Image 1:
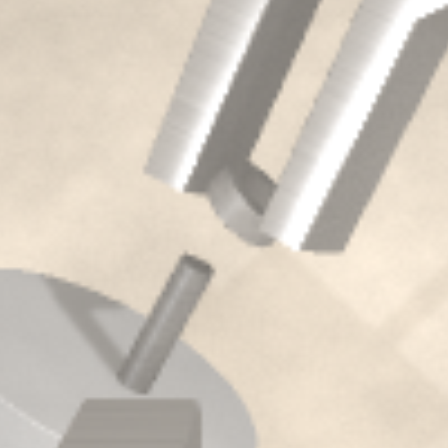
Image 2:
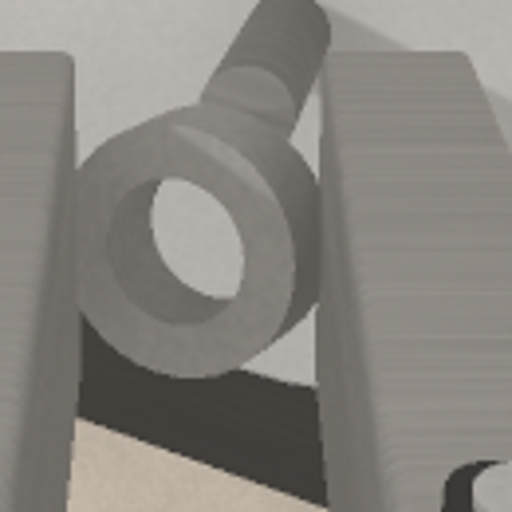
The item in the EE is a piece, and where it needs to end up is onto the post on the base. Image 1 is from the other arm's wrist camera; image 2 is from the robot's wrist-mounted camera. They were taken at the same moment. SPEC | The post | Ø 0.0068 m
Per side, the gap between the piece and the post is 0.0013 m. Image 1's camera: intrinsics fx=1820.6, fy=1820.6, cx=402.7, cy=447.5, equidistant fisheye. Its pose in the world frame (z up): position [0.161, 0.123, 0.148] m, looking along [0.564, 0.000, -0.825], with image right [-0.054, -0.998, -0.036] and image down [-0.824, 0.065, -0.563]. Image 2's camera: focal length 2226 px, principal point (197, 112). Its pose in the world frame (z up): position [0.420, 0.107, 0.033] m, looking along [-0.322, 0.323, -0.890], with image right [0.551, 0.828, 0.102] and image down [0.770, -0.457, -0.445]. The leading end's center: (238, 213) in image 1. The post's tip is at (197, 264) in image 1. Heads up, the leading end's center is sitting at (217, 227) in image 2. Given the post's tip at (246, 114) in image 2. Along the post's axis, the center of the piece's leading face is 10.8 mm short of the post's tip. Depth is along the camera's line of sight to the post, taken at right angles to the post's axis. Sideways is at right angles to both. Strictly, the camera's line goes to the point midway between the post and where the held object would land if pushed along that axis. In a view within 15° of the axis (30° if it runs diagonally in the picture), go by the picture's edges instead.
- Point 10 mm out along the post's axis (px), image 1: (223, 218)
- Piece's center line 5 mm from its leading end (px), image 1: (257, 196)
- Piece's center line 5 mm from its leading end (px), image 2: (182, 247)
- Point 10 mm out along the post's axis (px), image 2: (226, 152)
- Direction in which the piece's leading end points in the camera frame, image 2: [0.44, -0.21, 0.88]
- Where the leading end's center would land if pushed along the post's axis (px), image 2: (238, 181)
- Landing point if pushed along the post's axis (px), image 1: (211, 262)

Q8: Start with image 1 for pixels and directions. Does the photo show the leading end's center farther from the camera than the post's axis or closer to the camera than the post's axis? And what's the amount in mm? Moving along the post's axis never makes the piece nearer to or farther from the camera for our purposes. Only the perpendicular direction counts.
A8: 4.3 mm farther

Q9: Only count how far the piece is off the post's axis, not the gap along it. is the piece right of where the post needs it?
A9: yes

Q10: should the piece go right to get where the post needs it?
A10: no
